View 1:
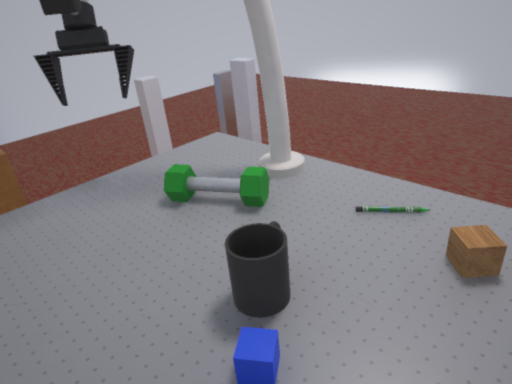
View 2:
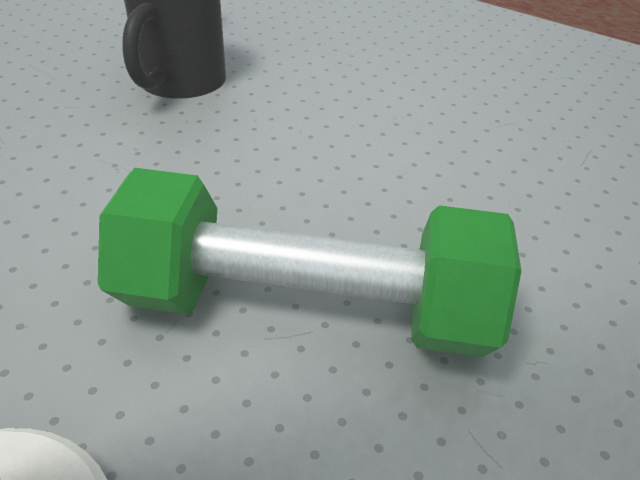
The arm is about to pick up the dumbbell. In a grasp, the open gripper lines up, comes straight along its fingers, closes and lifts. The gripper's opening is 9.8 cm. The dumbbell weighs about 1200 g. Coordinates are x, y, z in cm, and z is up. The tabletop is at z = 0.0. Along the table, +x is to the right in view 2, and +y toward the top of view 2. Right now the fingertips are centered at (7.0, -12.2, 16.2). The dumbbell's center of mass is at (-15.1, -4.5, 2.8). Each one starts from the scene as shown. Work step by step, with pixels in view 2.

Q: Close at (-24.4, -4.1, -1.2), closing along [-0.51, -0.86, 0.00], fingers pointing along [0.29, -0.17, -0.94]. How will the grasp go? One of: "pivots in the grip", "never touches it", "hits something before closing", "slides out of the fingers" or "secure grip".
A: Open fingertips: (35, 381) and (183, 252)
Their height above the table: -1.2 cm
Way in: a finger hits the table at (2, 362).
Answer: hits something before closing

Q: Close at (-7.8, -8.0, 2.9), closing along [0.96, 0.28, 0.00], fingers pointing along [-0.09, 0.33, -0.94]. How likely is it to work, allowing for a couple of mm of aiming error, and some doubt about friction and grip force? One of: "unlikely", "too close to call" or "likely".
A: Open fingertips: (373, 351) and (591, 305)
Their height above the table: 2.9 cm
Way in: clear.
The fingers overlap it by 1.6 cm from their tips.
They meet a corner or a slope.
That's too steep for friction to hold.
Answer: unlikely
